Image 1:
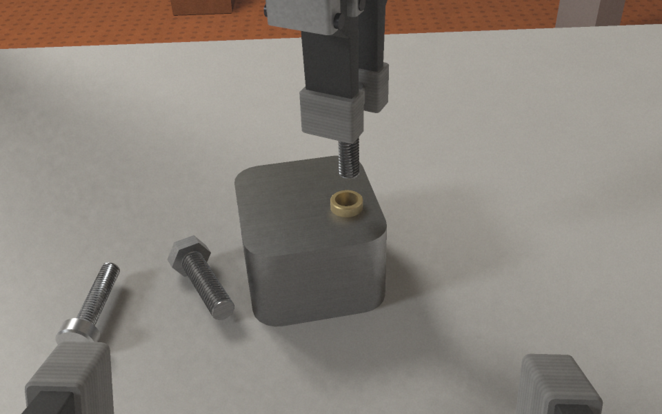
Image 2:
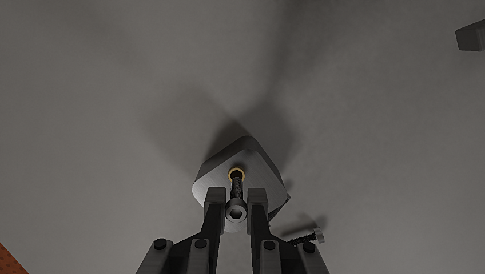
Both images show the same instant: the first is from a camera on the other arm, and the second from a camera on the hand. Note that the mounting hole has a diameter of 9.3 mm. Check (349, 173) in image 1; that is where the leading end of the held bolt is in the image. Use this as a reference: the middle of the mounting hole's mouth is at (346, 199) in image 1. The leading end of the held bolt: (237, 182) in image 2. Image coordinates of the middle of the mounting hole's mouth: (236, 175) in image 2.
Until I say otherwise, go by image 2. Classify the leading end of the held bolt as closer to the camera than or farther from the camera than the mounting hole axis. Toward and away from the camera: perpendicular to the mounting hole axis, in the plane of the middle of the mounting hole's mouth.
Closer
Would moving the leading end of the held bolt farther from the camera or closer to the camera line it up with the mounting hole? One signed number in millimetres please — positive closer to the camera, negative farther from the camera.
-1.6
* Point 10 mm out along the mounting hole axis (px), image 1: (346, 178)
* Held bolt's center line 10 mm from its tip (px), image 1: (348, 151)
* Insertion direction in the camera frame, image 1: [0.03, 0.80, 0.60]
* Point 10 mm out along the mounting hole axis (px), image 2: (236, 182)
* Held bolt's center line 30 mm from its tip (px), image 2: (236, 206)
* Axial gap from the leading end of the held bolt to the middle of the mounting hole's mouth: 13.1 mm
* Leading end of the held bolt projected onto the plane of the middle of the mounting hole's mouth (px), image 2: (237, 173)
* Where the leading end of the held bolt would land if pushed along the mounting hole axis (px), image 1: (349, 200)
